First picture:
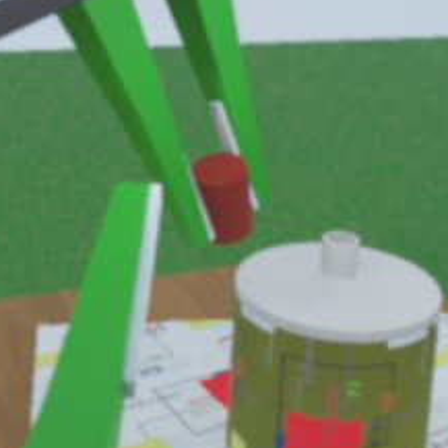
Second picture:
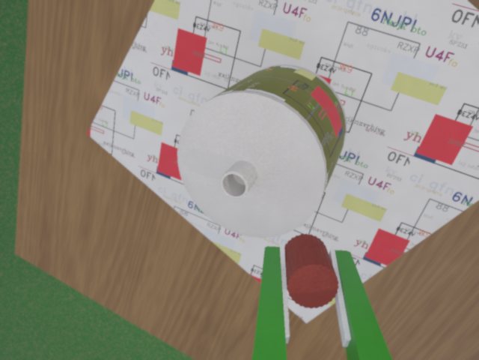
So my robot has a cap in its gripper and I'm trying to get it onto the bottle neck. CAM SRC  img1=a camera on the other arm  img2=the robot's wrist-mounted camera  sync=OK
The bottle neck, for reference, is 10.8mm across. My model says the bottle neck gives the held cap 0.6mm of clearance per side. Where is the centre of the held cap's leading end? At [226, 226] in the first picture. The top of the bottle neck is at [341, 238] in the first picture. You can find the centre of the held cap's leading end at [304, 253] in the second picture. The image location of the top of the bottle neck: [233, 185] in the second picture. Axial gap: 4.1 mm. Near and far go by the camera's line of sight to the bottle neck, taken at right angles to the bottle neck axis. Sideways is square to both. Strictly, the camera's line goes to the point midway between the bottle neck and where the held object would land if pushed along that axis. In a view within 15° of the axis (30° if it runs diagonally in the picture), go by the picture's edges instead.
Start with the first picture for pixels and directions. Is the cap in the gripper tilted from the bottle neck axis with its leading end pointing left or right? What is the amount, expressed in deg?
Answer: Right, 6.6°
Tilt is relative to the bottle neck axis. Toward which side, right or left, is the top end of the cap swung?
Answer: left
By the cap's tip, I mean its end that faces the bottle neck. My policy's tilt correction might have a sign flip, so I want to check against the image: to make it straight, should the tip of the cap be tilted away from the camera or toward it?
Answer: The tip should be tilted toward the camera.
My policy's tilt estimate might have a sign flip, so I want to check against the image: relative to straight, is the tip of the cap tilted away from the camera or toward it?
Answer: The tip is tilted away from the camera.
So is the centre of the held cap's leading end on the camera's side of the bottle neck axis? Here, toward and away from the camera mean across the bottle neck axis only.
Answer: Yes
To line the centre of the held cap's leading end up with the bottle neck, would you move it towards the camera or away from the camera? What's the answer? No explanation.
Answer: Away
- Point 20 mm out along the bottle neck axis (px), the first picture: [346, 172]
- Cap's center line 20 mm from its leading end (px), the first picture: [219, 170]
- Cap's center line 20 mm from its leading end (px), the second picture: [312, 285]
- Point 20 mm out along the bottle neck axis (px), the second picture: [210, 212]
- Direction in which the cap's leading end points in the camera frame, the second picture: [0.02, -0.32, 0.95]
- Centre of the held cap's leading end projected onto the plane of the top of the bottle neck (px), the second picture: [307, 247]
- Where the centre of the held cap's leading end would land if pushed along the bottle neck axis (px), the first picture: [225, 240]
